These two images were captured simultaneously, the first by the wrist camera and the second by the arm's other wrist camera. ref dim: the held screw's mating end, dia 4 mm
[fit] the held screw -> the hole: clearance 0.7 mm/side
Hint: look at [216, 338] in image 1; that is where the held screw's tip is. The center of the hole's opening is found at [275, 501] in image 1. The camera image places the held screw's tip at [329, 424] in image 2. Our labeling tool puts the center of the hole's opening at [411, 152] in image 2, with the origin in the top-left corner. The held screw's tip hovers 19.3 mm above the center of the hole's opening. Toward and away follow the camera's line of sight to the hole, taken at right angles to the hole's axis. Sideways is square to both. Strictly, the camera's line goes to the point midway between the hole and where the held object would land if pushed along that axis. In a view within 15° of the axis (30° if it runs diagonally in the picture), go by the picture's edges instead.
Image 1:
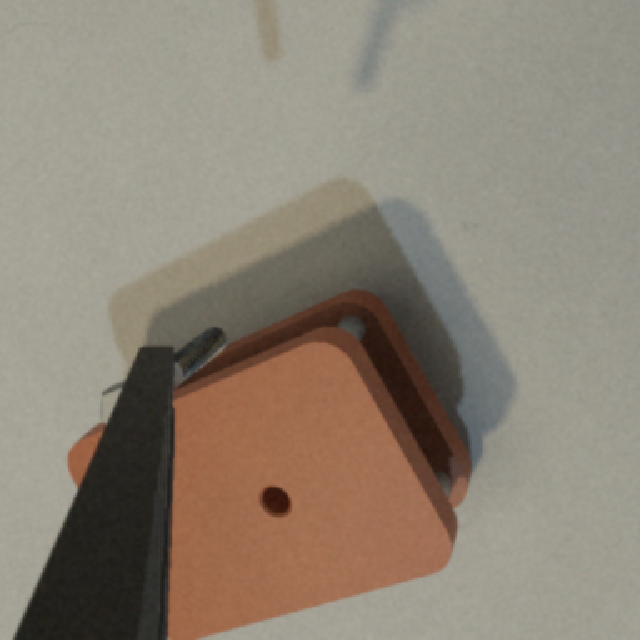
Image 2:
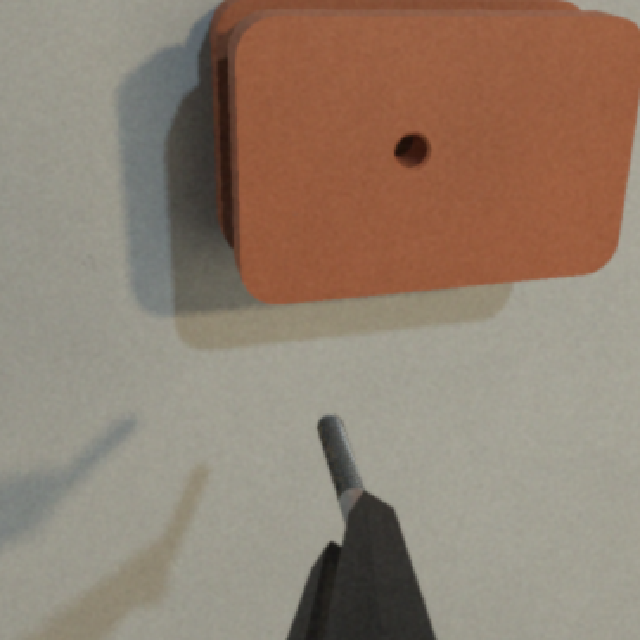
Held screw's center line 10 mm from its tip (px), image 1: [189, 358]
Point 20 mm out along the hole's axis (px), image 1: [235, 569]
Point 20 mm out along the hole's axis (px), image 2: [458, 191]
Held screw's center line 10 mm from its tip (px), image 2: [343, 467]
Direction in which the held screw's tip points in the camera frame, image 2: [-0.26, -0.46, 0.85]
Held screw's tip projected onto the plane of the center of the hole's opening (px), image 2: [301, 362]
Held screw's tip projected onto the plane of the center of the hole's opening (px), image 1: [258, 295]

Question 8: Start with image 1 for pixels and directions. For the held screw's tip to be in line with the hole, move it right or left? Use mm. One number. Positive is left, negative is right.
-24

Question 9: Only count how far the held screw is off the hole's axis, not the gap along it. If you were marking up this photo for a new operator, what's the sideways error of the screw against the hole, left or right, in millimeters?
Left, 24 mm

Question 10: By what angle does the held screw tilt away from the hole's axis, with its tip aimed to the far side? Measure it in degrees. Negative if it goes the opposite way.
5

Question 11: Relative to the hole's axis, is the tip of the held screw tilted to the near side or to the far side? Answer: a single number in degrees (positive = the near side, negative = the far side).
-5

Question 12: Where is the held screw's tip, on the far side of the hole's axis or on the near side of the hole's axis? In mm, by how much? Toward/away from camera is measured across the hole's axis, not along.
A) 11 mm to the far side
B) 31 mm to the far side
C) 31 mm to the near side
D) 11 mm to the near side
C

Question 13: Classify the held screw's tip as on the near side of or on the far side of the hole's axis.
Near side

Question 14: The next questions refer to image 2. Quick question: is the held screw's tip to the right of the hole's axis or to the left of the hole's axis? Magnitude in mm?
19 mm left

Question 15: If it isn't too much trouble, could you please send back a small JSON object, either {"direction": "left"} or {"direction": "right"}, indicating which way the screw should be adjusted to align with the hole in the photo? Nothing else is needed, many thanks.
{"direction": "right"}
